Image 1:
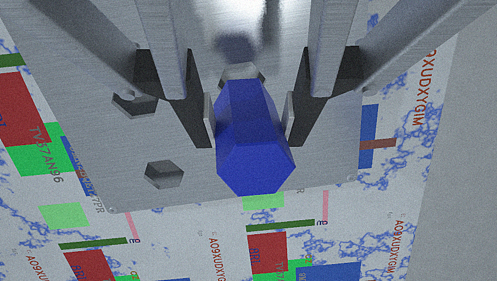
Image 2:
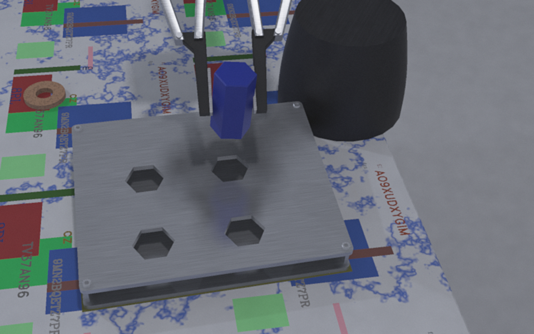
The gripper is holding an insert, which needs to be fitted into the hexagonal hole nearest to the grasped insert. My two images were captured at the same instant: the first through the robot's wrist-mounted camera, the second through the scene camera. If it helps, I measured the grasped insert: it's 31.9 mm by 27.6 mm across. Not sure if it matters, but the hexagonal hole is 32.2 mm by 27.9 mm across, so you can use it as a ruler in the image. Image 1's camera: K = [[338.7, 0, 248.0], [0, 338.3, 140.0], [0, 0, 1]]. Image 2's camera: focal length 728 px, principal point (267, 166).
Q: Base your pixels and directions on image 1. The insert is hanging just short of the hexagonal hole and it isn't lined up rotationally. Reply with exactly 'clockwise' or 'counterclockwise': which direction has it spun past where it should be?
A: clockwise

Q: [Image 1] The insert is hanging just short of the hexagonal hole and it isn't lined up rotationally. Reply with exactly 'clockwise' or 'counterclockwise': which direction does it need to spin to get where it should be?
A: counterclockwise

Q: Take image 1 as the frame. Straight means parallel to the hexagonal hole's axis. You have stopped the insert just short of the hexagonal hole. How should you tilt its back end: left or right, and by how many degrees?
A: Left, 3.4°

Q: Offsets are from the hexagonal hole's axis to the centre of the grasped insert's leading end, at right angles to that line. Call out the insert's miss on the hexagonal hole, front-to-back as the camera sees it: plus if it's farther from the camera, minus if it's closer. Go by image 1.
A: -8.3 mm

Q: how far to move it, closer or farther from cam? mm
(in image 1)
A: farther, 8.3 mm
